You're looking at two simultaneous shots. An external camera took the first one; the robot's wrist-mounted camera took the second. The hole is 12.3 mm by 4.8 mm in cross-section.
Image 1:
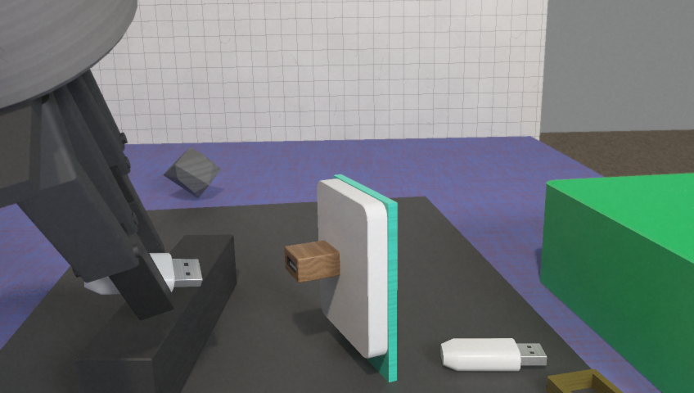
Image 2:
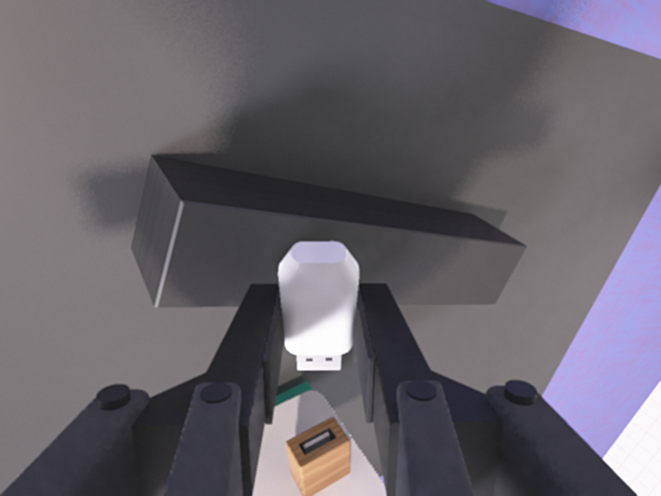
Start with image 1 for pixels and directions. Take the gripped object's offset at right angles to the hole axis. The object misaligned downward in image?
No

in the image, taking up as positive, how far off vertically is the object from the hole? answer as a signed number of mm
+3.1 mm

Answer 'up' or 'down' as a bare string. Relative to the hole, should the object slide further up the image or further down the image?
down

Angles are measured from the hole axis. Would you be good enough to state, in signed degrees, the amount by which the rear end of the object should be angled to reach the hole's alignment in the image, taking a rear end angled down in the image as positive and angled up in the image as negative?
+9°

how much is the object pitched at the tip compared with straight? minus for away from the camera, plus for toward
-6°

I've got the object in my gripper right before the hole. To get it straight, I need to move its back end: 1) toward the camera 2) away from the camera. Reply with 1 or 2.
2
